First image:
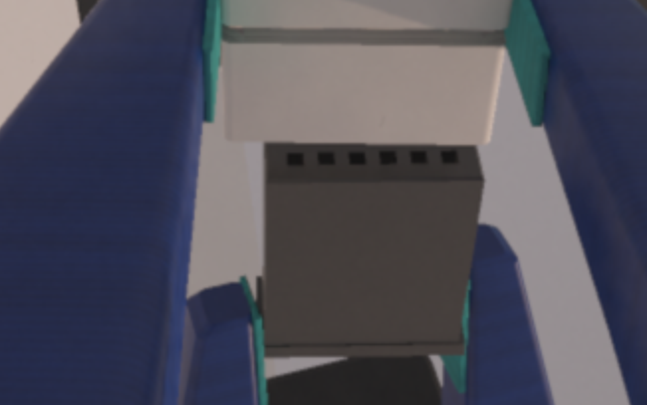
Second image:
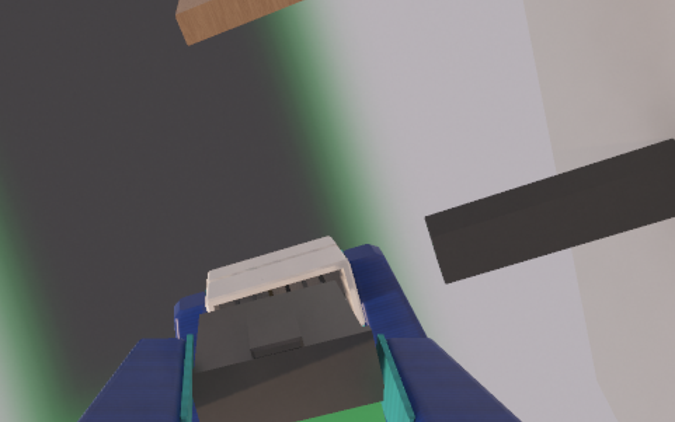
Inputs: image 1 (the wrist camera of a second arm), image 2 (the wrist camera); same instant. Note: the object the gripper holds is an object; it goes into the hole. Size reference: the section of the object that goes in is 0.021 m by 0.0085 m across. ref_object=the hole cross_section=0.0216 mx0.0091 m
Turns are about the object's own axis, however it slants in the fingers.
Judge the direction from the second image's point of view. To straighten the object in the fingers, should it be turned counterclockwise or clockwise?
Clockwise

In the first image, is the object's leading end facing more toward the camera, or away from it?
Toward

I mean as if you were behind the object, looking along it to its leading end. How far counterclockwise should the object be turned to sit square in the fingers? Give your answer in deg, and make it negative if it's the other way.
-14
